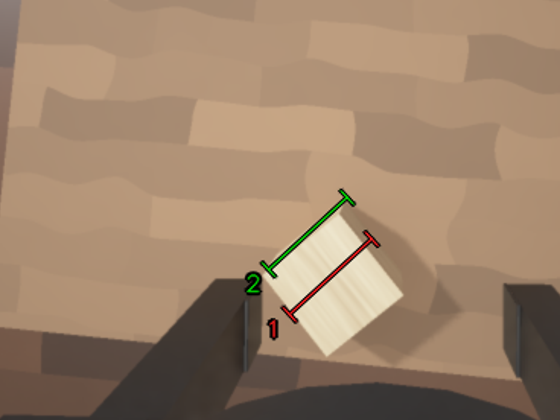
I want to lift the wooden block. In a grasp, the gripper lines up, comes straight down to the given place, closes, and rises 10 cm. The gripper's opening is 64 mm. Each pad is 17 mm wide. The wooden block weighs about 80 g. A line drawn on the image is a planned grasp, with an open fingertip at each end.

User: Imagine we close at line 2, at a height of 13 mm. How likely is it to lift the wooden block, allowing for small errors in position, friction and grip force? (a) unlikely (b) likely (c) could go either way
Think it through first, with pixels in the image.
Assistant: Open fingertips: [268, 269] and [347, 197]
Way in: clear.
The fingers overlap it by 31 mm from their tips.
Width at the pads: 53 mm
Once gripped, the pads press on it head-on.
Weight: about 80 g
Center of mass: [336, 273], 26 mm horizontally from the middle of where it's gripped
The pads can hold that.
Answer: b
